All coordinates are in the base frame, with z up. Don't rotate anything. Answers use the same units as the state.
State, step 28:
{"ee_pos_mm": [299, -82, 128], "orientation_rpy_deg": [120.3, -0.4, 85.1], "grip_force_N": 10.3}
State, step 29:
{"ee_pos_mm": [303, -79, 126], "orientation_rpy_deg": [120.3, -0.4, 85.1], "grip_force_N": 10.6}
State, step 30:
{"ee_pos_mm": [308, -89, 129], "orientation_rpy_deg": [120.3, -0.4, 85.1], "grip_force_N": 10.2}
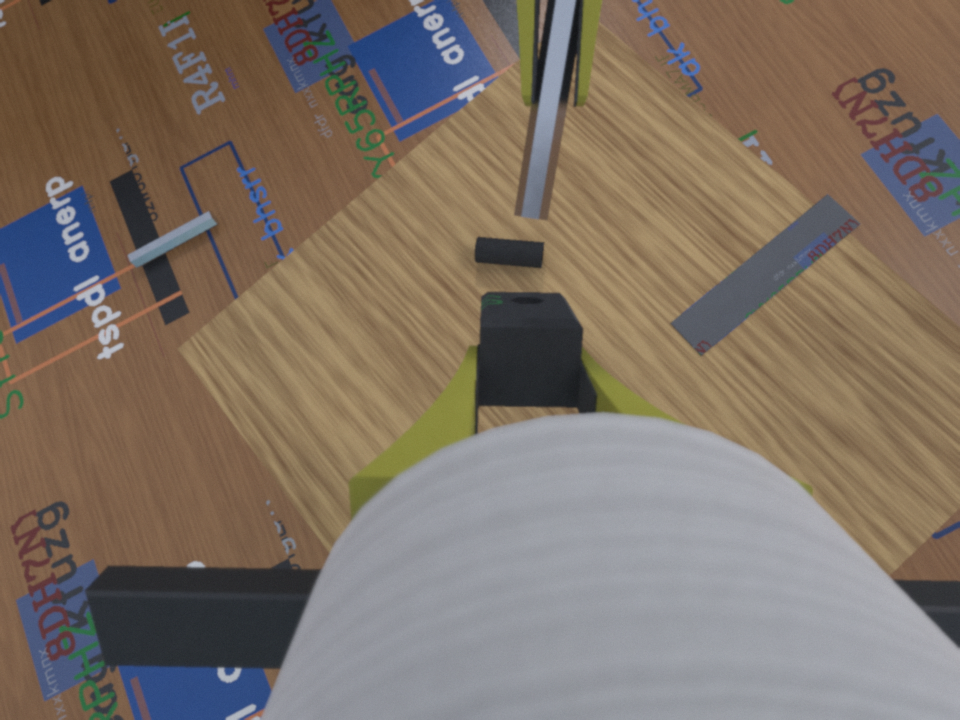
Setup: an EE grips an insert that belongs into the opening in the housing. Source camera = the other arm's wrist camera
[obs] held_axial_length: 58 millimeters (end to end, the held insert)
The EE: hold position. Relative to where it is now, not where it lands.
[0, 0, 0]
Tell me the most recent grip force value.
10.2 N
